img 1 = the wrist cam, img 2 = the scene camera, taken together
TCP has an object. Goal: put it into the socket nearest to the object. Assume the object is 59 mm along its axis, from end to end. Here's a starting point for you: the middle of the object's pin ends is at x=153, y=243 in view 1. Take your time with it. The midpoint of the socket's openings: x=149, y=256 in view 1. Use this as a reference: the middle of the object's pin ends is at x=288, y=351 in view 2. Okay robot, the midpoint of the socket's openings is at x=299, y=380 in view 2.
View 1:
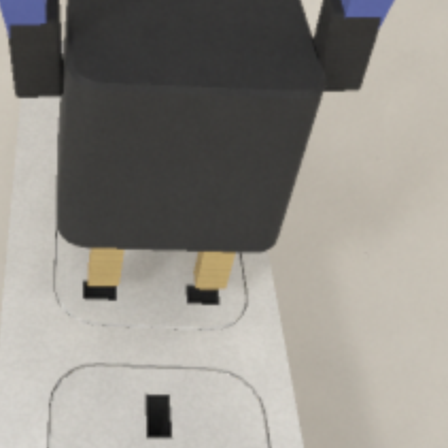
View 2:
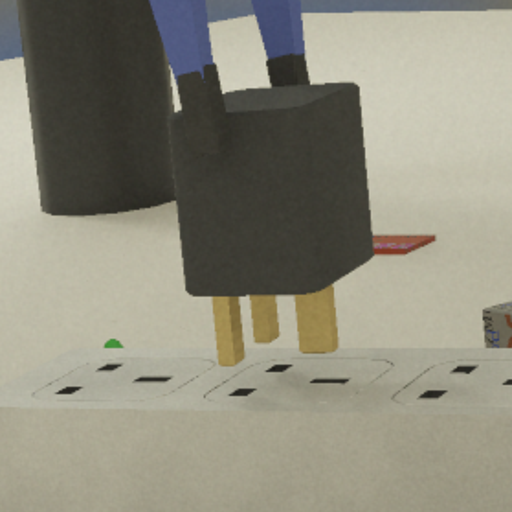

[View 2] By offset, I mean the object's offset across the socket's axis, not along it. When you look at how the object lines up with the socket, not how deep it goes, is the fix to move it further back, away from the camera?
No
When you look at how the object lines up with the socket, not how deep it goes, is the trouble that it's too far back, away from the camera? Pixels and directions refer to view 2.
Yes
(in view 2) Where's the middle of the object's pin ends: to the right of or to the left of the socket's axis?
left
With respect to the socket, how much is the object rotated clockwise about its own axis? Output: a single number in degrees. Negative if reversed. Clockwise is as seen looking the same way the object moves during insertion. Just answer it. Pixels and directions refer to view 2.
-1.1
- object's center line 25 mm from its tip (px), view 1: x=167, y=162
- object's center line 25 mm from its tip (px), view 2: x=278, y=245
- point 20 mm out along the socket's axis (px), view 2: x=291, y=295
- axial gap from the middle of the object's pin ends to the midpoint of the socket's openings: 6.8 mm
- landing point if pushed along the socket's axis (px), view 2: x=291, y=380
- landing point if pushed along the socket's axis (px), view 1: x=149, y=263
